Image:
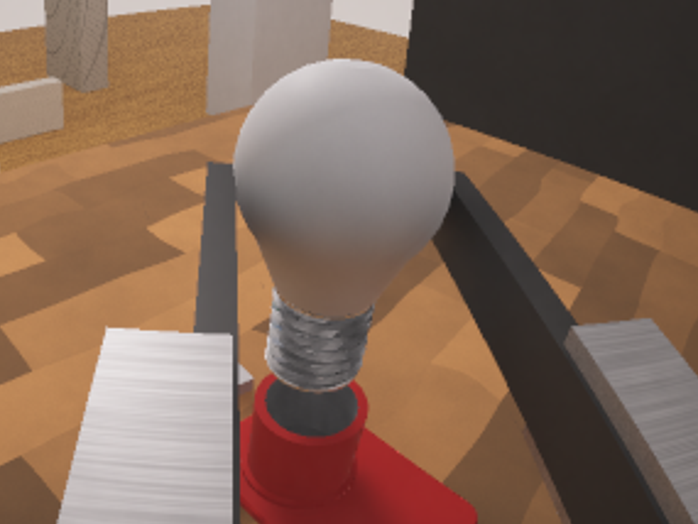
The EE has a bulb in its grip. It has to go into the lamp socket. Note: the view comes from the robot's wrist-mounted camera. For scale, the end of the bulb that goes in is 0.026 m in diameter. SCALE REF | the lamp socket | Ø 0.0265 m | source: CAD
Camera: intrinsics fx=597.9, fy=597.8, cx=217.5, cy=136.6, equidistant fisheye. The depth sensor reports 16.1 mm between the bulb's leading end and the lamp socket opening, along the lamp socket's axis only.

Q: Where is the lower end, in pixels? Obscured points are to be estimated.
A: [313, 361]

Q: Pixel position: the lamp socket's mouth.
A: [311, 402]

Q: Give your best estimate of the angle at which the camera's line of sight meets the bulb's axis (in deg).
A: 47.6

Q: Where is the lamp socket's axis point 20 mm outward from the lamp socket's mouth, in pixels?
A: [322, 350]

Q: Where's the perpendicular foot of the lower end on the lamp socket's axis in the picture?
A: [320, 361]

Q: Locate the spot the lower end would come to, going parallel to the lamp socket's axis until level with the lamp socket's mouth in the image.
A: [305, 401]

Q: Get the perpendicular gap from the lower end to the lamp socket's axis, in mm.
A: 1.9
